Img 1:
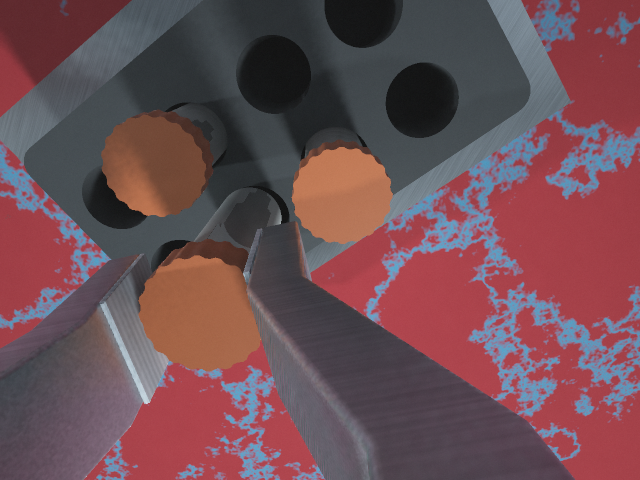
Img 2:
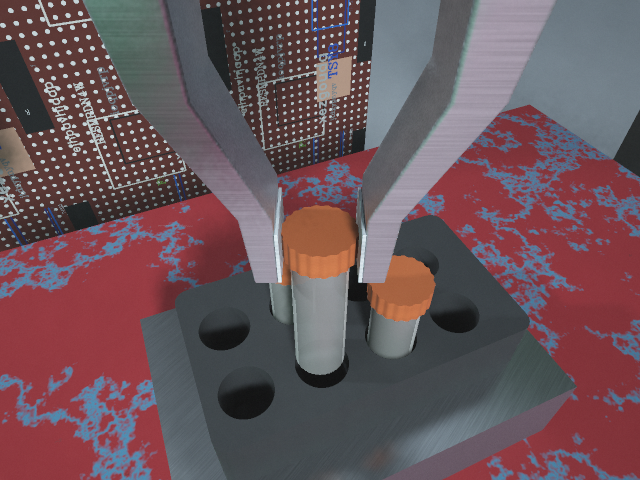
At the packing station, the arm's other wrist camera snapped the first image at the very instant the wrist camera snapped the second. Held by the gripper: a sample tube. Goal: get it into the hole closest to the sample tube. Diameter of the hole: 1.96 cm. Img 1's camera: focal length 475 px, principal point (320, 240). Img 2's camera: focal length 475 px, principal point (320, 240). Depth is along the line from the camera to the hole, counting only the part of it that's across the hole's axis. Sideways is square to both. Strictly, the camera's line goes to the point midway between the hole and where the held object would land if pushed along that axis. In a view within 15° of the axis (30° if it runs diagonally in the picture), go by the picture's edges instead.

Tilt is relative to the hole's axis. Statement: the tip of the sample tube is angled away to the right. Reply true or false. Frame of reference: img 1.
true
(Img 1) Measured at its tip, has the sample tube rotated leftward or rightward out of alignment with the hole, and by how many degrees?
Rightward, 2°
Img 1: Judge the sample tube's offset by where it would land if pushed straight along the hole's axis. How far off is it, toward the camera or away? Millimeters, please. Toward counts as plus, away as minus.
+1 mm
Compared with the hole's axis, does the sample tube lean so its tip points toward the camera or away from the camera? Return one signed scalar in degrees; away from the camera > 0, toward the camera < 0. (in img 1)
+3
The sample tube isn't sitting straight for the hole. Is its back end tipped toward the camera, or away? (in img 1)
Toward
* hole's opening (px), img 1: (256, 218)
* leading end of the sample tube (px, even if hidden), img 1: (251, 216)
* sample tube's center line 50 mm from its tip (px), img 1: (215, 291)
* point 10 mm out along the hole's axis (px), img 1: (252, 230)
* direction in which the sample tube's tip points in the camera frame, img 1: [0.00, -0.33, 0.95]
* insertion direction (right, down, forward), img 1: [-0.01, -0.38, 0.93]
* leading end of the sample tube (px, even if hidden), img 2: (319, 354)
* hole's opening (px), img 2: (321, 362)
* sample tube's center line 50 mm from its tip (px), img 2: (320, 254)
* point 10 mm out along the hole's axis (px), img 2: (322, 347)
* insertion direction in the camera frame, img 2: [0.00, 0.70, 0.71]
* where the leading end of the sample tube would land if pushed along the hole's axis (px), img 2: (319, 358)
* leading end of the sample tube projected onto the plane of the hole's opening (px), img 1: (252, 213)
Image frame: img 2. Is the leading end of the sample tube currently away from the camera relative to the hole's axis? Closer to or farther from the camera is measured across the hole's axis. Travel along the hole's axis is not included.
yes
